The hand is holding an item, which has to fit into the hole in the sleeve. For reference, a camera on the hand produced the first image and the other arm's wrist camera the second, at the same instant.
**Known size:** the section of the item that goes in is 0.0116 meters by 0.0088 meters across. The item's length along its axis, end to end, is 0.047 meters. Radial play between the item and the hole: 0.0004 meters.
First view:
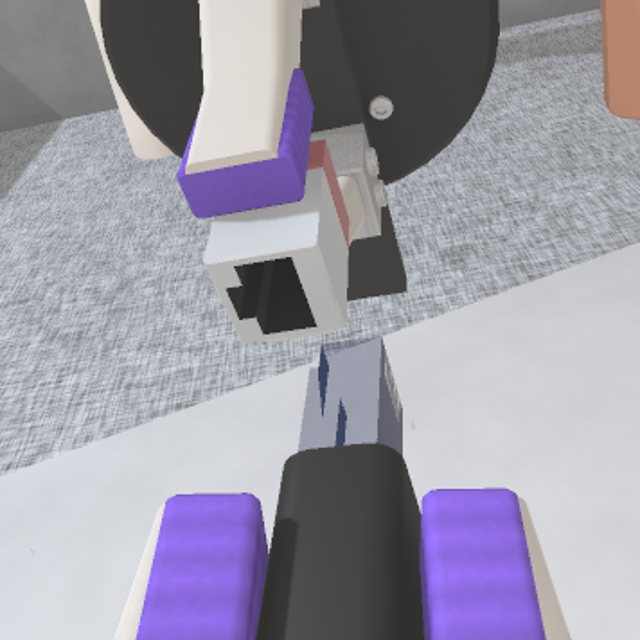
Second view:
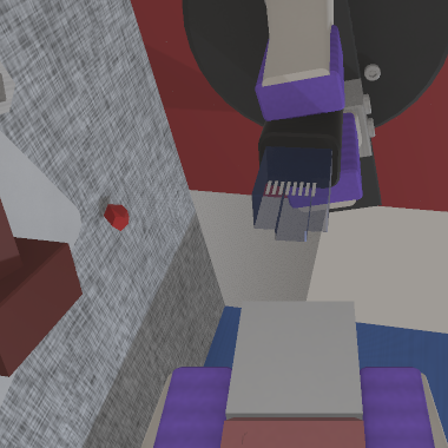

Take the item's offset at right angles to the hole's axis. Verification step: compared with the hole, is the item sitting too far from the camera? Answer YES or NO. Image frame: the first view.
NO

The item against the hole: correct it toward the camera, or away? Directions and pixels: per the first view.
away

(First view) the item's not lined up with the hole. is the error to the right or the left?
to the right

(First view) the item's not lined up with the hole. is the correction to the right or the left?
to the left

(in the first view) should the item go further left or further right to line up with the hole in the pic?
further left

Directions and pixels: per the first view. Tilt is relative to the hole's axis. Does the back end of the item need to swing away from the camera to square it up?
Yes

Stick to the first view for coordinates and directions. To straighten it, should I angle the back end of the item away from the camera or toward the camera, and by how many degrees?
Away from the camera, 3 degrees

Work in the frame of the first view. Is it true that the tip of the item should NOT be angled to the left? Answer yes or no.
no
